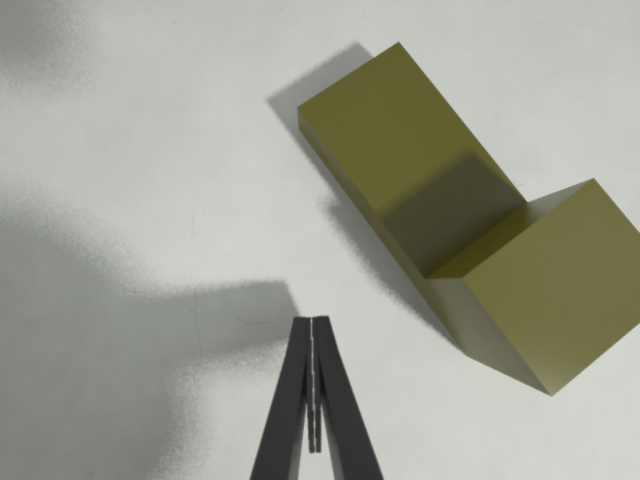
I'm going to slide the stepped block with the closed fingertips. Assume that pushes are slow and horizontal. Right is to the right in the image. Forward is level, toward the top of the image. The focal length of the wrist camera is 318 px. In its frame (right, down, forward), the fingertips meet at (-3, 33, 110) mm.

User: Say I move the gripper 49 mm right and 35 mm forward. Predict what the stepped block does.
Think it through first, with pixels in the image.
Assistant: The push goes from (311, 336) to (446, 235).
In the image, it goes mostly right.
The center of mass is at (462, 223).
The push's line passes through the center of mass.
Pushing right, through the center of mass, slides it with almost no turn.
Answer: It slides along with almost no turn.

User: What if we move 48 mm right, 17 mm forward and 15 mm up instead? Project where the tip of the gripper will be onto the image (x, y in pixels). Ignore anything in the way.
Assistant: (468, 285)
